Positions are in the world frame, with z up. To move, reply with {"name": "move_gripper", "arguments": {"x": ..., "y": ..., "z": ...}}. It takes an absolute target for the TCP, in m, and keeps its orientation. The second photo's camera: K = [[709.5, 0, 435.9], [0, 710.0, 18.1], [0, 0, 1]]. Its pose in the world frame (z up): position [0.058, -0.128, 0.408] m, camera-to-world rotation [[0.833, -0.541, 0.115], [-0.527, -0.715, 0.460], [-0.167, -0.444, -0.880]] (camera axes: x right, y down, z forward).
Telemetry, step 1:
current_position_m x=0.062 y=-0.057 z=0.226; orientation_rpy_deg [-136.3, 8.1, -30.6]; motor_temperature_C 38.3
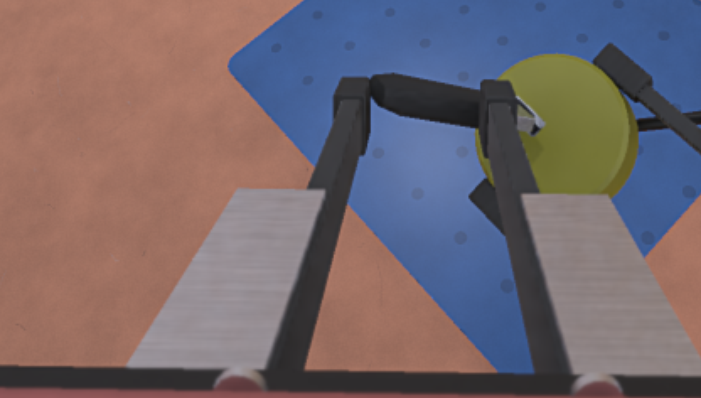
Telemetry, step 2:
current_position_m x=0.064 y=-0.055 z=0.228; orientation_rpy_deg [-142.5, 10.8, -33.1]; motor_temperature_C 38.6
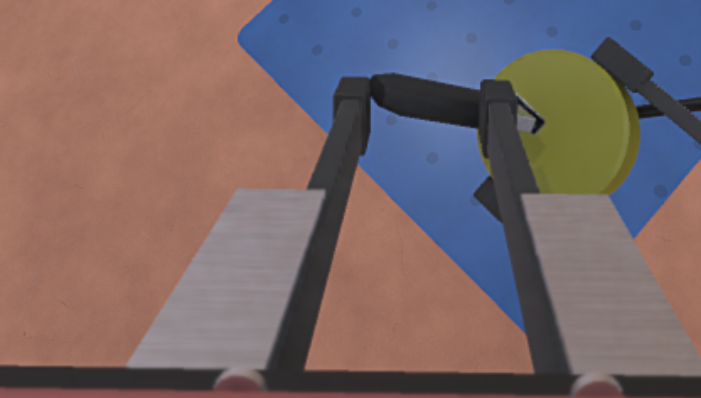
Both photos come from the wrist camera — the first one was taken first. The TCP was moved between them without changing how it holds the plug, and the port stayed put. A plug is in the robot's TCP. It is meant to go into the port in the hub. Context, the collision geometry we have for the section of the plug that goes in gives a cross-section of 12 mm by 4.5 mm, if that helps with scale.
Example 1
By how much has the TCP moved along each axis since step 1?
x=0.002 y=0.002 z=0.002
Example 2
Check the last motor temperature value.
38.6 C
